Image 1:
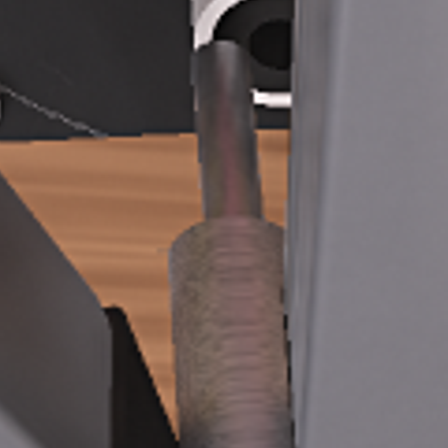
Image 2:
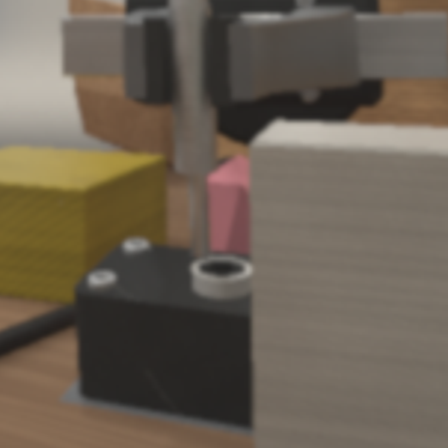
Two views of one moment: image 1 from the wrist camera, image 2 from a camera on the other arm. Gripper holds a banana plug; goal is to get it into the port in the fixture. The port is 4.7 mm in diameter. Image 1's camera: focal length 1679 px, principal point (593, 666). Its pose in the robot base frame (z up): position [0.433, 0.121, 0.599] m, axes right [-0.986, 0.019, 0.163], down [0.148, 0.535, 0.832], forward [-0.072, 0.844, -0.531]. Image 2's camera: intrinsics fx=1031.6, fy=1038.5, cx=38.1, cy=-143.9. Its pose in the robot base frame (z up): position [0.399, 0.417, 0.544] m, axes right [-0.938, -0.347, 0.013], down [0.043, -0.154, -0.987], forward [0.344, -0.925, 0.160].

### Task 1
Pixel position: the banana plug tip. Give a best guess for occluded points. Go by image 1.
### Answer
(220, 55)
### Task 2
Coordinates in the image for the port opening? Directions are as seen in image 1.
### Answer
(281, 44)
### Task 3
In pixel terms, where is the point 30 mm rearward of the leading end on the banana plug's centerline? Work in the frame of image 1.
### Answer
(249, 413)
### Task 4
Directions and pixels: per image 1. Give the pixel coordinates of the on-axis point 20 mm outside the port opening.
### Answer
(304, 270)
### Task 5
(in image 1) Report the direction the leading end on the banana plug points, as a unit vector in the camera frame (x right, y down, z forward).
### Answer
[-0.15, -0.90, 0.41]
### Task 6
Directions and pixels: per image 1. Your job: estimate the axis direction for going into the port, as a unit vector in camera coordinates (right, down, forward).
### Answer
[-0.15, -0.90, 0.41]
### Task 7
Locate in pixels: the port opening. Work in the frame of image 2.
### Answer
(221, 268)
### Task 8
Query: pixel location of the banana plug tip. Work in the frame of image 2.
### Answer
(202, 257)
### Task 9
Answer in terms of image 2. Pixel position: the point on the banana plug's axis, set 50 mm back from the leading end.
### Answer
(189, 12)
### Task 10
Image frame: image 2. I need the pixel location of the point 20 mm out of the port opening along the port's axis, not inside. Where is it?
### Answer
(216, 168)
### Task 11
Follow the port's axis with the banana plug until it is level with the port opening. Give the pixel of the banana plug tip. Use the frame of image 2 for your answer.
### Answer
(202, 264)
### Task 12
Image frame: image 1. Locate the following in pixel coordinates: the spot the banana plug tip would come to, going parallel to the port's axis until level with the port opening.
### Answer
(219, 39)
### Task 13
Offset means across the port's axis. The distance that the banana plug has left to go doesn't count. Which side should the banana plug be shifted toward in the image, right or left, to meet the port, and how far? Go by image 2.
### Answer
Right, 3.9 mm
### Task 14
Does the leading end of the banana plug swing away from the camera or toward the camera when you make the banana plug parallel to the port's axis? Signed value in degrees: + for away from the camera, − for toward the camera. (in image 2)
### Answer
0
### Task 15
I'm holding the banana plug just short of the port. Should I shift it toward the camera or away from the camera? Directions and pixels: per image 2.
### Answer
I should shift it toward the camera.
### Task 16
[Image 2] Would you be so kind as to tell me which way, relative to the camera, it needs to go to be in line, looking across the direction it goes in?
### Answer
Toward the camera
